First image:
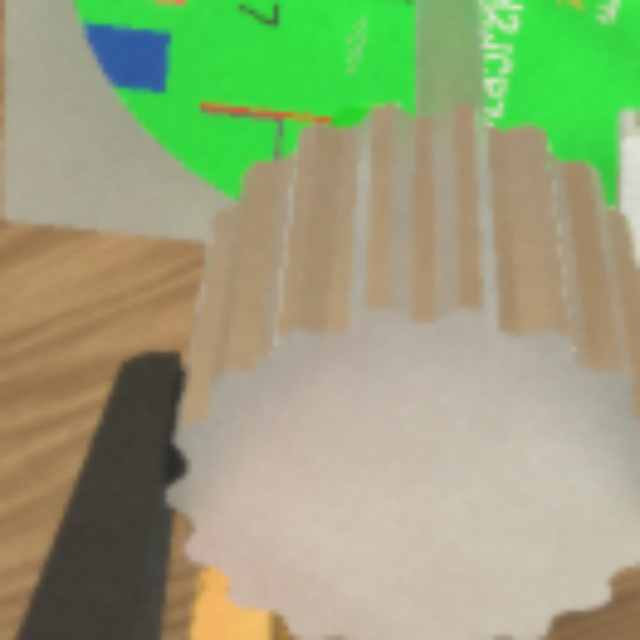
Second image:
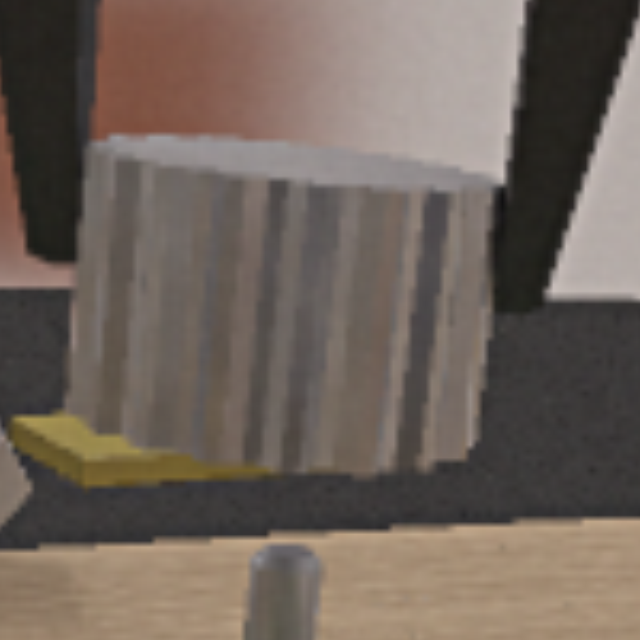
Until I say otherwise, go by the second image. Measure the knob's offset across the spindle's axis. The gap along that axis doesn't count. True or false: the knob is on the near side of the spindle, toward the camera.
True
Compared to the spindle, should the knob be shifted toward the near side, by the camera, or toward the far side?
Toward the far side, 2.7 mm.
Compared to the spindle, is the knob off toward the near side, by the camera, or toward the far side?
Toward the near side, 2.7 mm.
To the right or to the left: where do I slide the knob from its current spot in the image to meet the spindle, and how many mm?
To the right, 2.8 mm
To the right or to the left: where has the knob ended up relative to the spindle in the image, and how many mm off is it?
To the left, 2.8 mm
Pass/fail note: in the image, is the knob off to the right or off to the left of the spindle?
Off to the left
